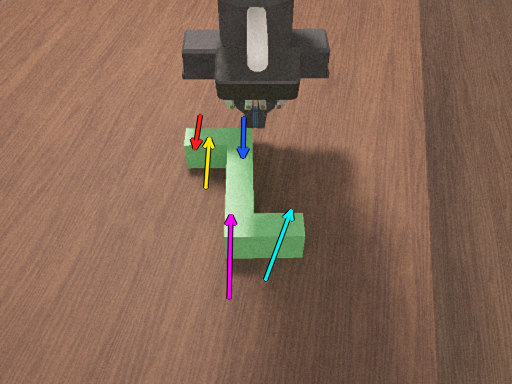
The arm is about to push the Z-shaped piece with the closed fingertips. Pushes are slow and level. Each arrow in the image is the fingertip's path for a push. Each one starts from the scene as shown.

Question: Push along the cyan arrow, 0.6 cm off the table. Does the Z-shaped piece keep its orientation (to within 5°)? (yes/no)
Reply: no

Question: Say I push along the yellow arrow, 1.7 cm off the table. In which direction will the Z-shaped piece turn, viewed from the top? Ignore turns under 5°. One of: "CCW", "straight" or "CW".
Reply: CW

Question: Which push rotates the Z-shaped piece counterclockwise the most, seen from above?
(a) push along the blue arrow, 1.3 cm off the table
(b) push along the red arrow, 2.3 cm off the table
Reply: (b)
